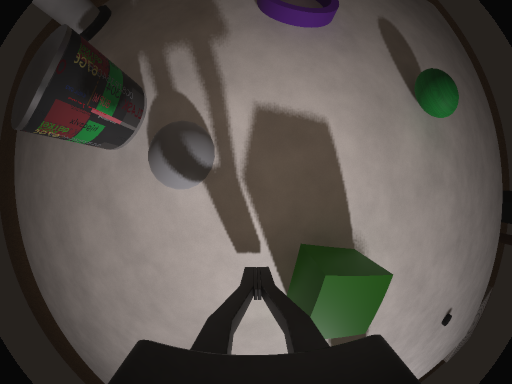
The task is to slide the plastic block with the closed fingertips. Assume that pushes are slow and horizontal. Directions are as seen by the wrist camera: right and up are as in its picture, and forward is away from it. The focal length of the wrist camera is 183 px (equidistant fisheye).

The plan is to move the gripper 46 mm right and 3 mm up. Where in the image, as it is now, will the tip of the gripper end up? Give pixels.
(312, 266)

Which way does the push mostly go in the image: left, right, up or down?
right

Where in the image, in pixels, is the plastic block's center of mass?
(333, 289)

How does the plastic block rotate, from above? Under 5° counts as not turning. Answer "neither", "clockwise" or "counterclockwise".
clockwise
